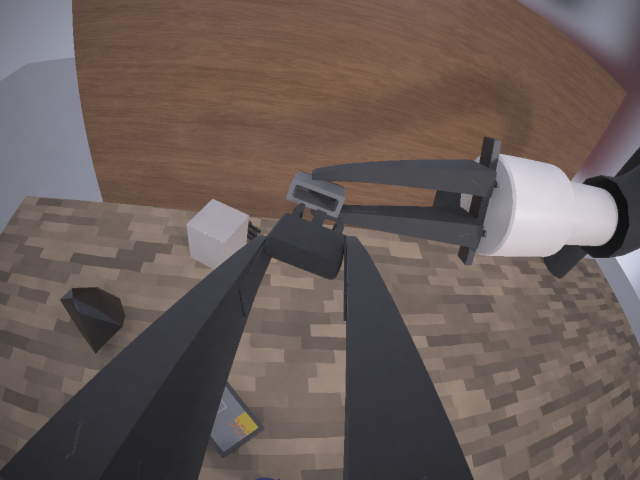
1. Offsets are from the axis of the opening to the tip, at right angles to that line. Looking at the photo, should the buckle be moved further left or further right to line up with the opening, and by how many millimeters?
Further left, 4.5 mm
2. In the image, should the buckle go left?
Yes
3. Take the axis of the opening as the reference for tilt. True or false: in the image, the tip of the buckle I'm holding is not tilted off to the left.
True
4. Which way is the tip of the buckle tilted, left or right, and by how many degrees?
Right, 4.9 degrees
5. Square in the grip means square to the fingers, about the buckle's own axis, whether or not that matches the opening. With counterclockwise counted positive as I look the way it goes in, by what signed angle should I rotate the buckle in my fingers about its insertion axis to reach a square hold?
20.3°
